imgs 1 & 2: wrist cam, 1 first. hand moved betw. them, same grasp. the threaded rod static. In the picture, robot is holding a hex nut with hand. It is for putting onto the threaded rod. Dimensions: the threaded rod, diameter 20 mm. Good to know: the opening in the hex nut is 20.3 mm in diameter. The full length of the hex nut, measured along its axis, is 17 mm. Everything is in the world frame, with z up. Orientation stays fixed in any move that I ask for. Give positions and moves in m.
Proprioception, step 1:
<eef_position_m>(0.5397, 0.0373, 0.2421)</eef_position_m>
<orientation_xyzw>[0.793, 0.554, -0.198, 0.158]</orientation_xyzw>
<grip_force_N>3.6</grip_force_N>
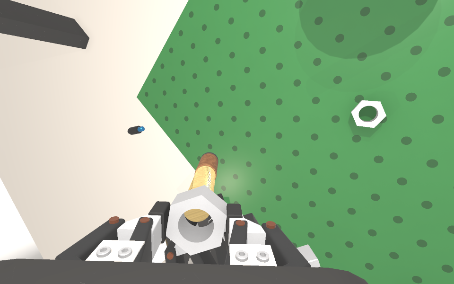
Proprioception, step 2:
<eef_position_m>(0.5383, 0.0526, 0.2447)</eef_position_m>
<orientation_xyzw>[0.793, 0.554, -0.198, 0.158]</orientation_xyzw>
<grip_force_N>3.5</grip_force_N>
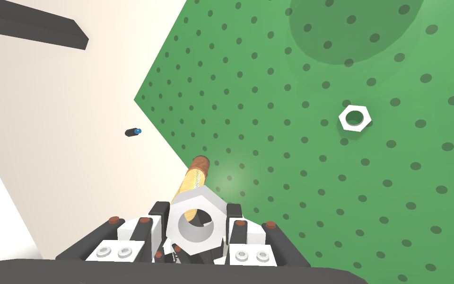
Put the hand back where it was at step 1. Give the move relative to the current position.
(0.0014, -0.0153, -0.0026)

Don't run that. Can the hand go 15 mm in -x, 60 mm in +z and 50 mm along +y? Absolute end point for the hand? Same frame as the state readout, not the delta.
(0.5233, 0.1026, 0.3047)
